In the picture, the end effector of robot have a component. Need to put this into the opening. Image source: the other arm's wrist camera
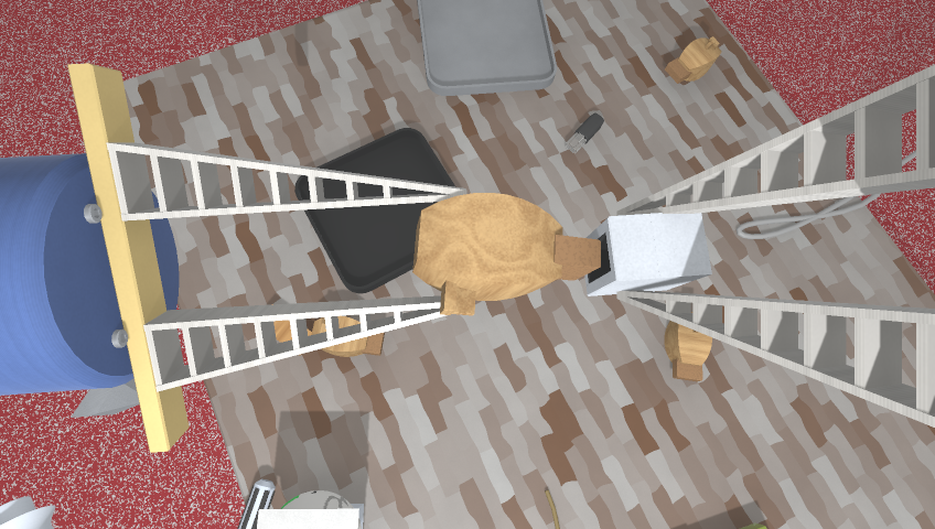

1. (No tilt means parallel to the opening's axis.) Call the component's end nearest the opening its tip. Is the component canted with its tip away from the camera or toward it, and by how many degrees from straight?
Tip away from the camera, 6°
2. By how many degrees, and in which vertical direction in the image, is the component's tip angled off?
10° down
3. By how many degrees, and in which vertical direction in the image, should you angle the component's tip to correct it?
10° up
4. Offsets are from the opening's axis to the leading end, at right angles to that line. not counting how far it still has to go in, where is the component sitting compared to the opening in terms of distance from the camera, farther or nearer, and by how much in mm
farther, 2 mm
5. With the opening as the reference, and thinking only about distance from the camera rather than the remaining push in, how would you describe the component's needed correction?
Closer to the camera
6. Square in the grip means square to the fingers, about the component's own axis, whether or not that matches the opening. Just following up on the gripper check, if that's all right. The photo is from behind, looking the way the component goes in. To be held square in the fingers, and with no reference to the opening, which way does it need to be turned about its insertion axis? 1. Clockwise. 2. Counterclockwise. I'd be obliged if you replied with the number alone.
1
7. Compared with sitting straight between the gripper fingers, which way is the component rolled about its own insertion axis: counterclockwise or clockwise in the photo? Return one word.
counterclockwise
